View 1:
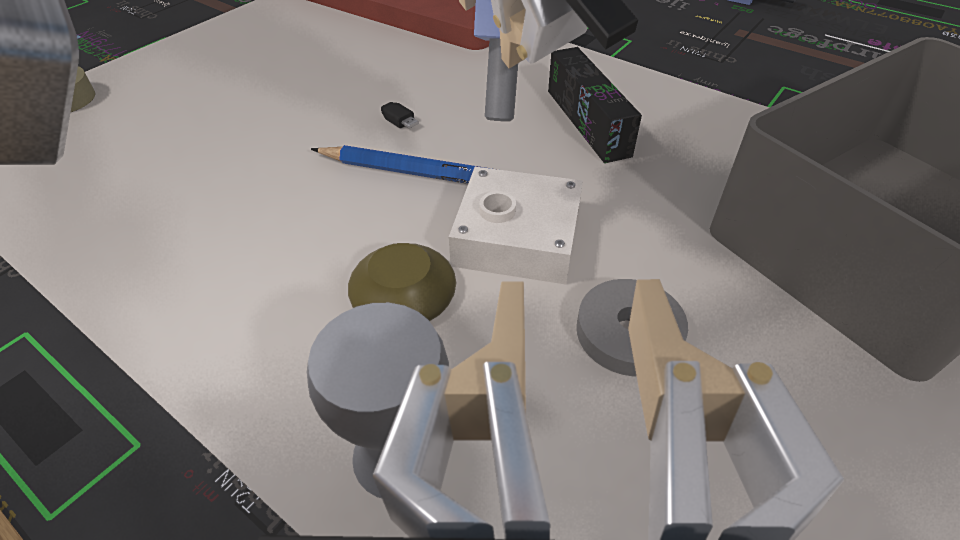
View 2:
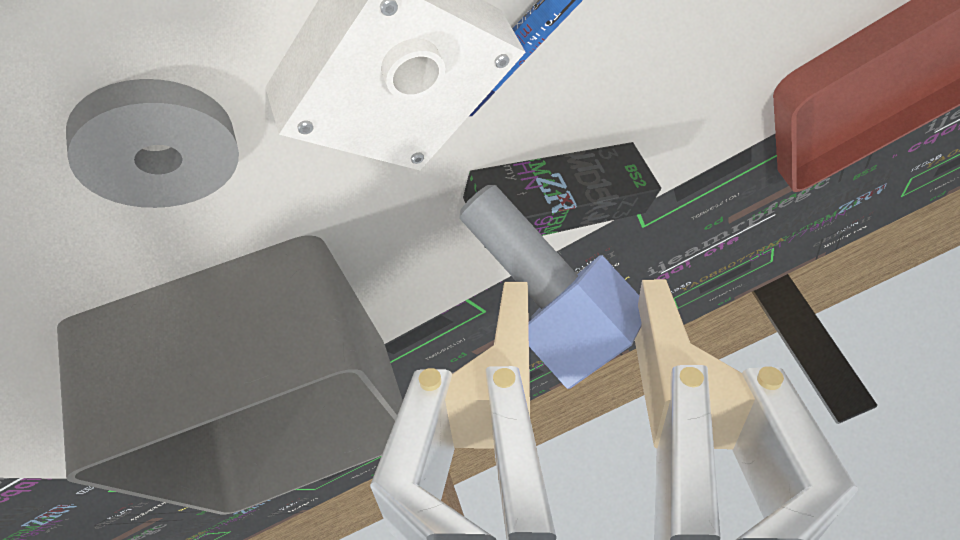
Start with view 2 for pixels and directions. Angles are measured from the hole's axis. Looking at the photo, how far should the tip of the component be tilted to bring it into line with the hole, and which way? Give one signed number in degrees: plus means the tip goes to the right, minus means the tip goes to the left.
18°
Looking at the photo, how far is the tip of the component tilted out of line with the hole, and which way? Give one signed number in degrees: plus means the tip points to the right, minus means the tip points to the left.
-18°
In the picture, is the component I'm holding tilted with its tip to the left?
Yes
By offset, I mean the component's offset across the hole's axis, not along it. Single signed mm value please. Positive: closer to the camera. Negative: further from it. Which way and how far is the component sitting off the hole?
-0.9
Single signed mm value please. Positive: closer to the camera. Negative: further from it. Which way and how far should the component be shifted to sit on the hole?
0.9
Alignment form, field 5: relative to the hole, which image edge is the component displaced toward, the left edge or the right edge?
Right edge
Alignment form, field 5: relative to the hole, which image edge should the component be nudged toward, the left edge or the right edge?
Left edge
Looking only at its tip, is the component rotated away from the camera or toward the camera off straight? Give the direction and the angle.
Toward the camera, 24°
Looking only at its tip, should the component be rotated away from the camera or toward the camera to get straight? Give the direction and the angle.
Away from the camera, 24°
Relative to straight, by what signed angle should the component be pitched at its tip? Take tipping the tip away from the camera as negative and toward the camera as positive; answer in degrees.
-24°
